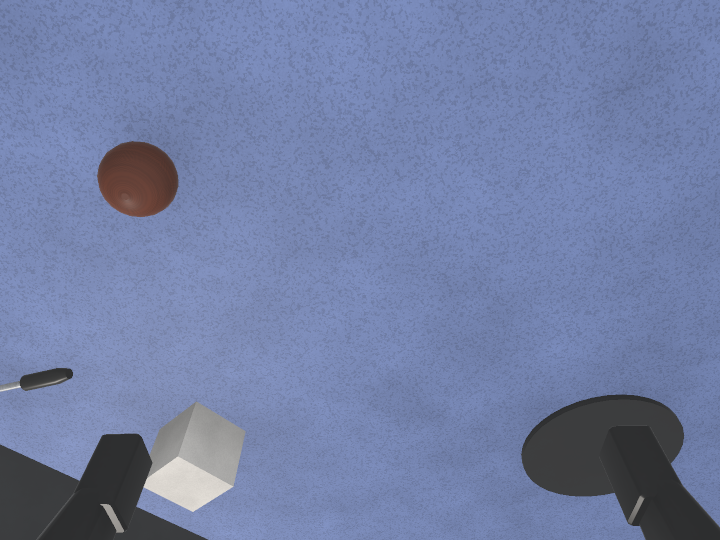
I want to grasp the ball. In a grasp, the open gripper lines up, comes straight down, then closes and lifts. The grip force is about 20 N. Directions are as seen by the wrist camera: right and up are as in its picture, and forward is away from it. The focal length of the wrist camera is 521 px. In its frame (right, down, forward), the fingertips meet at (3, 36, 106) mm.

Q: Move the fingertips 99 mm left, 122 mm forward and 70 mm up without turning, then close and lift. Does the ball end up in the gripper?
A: Yes.

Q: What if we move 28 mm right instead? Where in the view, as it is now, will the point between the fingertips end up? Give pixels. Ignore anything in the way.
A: (511, 444)

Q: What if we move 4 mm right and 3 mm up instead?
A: (395, 430)

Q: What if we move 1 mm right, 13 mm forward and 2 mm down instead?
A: (375, 433)

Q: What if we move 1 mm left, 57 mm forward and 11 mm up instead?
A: (364, 347)

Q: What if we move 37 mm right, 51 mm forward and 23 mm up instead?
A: (489, 312)

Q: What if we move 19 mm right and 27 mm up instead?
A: (467, 311)
